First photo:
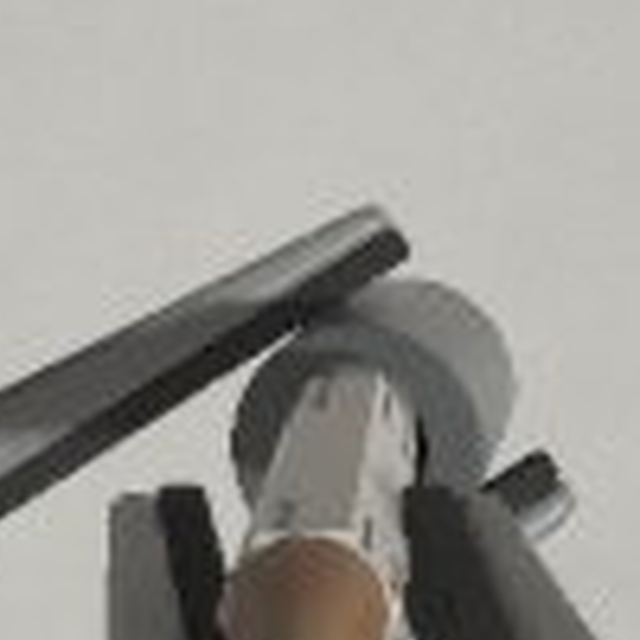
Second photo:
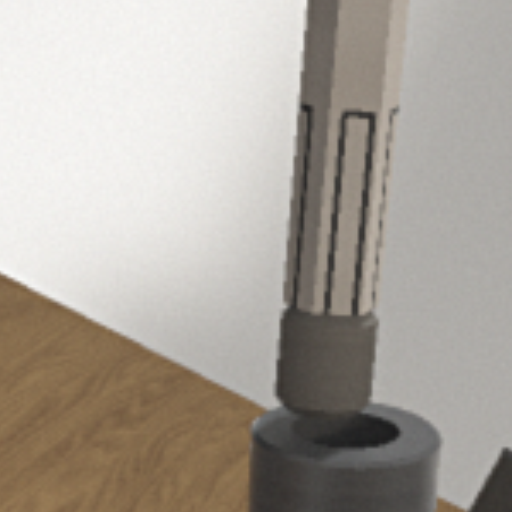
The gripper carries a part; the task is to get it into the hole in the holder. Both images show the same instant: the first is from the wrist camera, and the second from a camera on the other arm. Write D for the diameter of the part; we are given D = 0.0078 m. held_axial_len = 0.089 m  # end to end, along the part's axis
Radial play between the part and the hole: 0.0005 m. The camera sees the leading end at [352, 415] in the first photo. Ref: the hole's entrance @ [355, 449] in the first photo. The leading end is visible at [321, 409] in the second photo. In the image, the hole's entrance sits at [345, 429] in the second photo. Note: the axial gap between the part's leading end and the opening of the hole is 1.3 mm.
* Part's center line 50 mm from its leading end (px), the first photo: [324, 539]
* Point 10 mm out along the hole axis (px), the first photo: [339, 470]
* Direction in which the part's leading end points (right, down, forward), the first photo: [0.19, -0.04, 0.98]
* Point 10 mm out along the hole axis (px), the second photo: [353, 313]
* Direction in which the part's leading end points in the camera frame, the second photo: [-0.04, 0.95, 0.32]
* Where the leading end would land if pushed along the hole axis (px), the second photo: [320, 424]
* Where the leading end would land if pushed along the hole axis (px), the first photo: [354, 412]
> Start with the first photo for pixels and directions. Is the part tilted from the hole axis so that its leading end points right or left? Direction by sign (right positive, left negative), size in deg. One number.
-4
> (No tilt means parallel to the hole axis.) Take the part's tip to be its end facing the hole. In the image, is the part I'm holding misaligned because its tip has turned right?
No
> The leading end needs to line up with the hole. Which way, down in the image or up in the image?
Down
